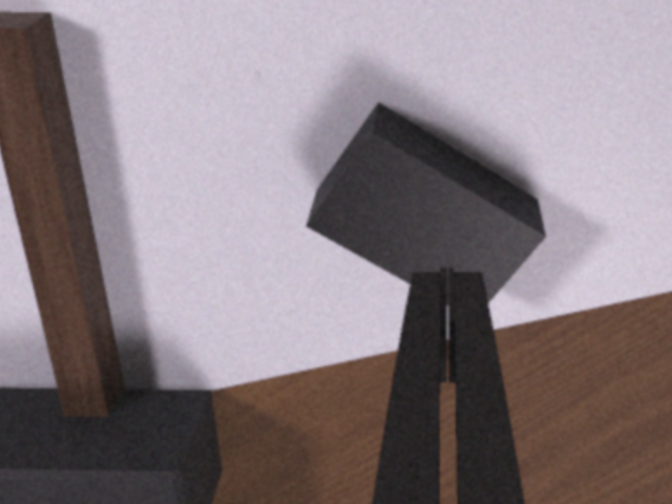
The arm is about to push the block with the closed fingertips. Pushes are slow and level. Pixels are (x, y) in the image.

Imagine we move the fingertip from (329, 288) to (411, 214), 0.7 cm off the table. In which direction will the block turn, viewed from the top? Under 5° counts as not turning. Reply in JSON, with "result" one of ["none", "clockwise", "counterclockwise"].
{"result": "none"}
